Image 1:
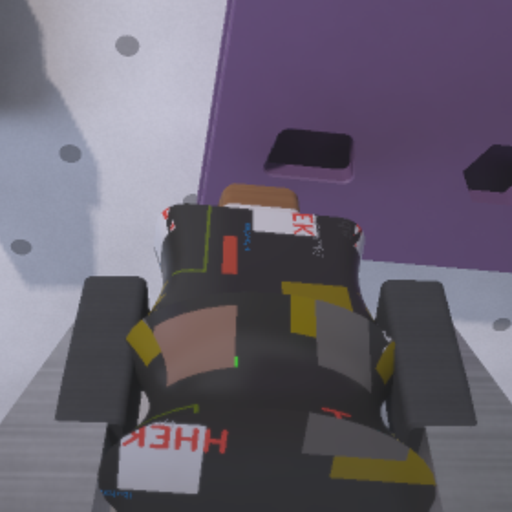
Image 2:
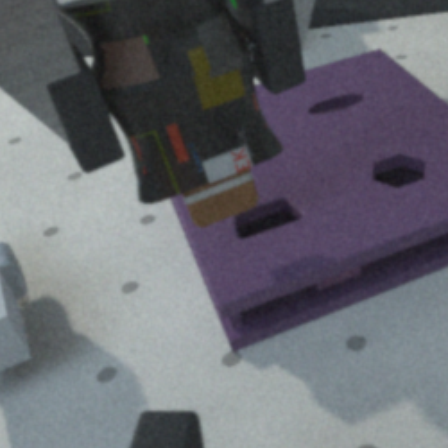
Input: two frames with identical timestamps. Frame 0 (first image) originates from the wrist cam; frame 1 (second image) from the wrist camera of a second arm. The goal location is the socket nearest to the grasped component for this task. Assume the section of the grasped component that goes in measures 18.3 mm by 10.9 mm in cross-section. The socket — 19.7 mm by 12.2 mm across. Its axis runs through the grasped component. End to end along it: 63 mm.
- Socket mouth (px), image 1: (312, 156)
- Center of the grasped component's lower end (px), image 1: (258, 205)
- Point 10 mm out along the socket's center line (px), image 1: (318, 185)
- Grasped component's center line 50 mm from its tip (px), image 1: (265, 404)
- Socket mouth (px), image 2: (266, 216)
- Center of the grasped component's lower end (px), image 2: (224, 209)
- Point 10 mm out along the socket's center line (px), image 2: (259, 188)
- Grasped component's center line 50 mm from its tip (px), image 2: (162, 31)
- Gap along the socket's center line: 11.2 mm
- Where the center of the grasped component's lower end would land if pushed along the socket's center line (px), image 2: (232, 241)
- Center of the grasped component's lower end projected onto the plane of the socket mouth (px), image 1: (255, 172)
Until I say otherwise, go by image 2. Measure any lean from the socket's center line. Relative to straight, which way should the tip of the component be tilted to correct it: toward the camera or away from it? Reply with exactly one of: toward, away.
away
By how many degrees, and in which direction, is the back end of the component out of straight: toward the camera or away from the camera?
5.6°, away from the camera
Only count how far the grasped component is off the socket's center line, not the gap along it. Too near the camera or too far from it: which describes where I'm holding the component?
Too near the camera.
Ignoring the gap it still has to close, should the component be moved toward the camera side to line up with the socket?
No
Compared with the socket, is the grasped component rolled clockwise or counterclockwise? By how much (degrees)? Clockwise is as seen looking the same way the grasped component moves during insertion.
Counterclockwise, 2.1°
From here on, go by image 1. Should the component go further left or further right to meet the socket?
right
